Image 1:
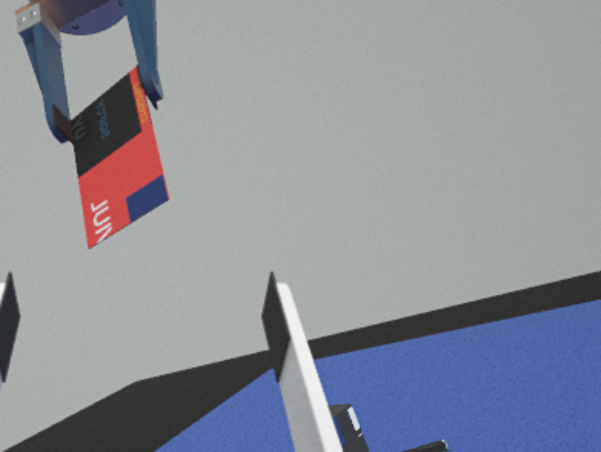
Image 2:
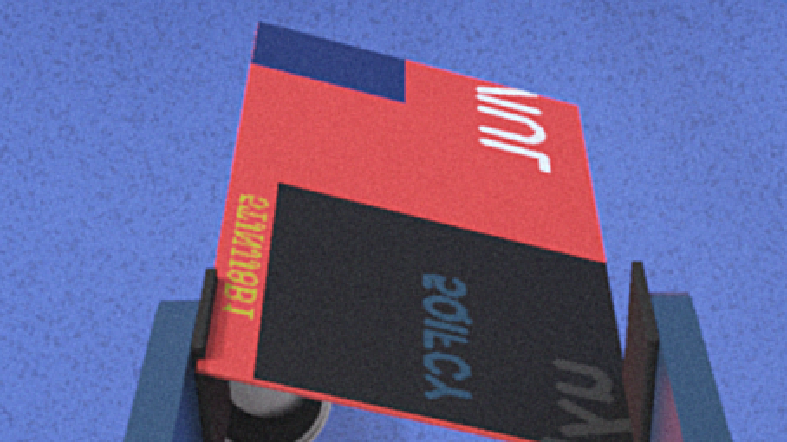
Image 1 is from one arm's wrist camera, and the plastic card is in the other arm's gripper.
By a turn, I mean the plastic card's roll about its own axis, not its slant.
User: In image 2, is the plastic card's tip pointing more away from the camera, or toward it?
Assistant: Away
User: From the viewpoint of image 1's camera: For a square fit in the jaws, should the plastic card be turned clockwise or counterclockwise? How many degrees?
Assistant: Clockwise, 18 degrees
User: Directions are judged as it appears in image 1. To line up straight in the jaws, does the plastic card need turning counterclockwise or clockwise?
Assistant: Clockwise
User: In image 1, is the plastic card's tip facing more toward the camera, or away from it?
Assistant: Toward
